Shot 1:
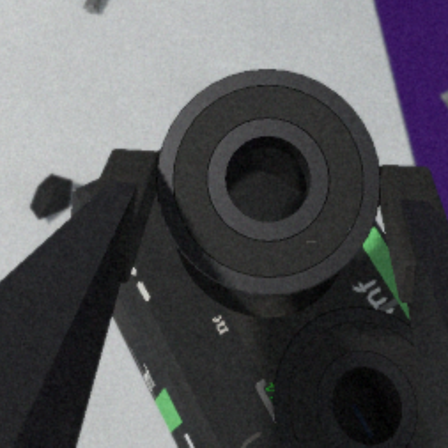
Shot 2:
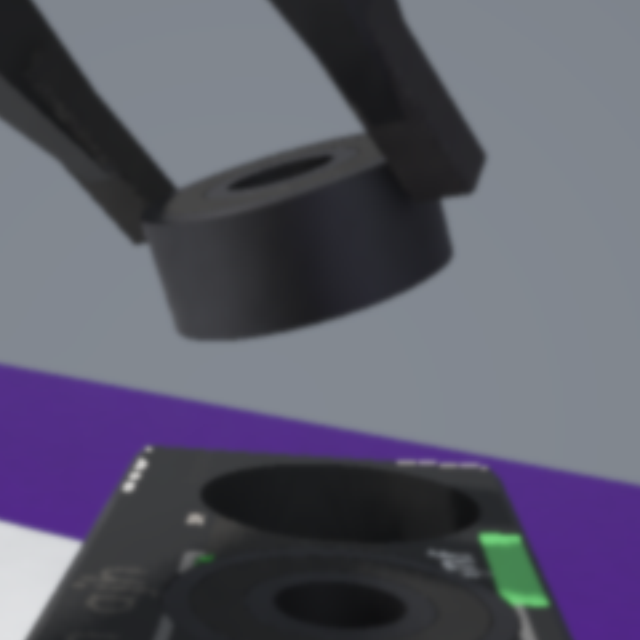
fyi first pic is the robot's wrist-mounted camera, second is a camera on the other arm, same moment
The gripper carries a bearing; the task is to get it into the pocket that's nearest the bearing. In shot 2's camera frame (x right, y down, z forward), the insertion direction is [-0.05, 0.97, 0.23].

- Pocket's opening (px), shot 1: [261, 226]
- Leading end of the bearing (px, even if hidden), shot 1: [267, 186]
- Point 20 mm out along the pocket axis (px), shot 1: [281, 196]
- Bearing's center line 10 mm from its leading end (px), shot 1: [267, 181]
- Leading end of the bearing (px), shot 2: [312, 287]
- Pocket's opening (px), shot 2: [339, 499]
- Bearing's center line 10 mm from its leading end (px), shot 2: [293, 219]
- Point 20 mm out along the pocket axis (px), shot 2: [348, 363]
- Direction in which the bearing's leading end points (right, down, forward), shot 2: [0.28, 0.91, 0.32]
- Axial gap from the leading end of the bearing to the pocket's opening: 30 mm
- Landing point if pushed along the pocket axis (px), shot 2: [300, 494]
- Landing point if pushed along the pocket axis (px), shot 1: [237, 233]
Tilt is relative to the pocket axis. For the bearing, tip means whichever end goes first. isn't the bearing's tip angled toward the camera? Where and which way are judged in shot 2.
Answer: no
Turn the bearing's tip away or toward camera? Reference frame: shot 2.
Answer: toward
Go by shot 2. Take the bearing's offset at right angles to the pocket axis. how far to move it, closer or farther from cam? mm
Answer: closer, 1 mm
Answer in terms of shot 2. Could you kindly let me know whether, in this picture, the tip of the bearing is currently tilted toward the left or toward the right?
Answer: The tip is tilted toward the right.
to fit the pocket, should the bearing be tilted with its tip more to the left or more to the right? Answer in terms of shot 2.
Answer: left
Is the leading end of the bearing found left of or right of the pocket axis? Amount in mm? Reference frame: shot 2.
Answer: 6 mm left
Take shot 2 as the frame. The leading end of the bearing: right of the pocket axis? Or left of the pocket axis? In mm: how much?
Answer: 6 mm left
